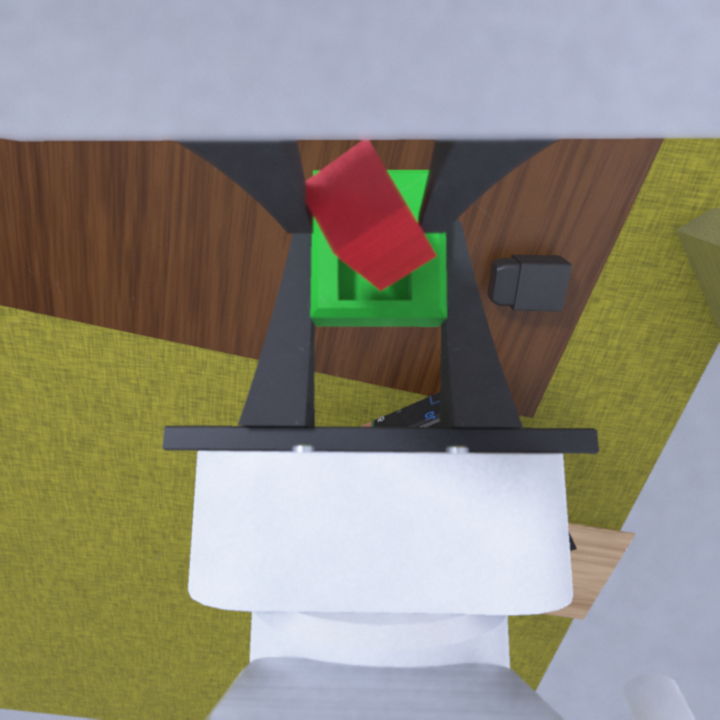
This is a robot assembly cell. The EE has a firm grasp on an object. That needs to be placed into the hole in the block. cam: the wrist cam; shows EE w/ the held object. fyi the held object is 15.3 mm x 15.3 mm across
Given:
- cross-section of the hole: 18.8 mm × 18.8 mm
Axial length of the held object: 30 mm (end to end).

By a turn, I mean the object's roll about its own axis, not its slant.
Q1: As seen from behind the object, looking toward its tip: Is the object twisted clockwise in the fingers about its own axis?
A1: No
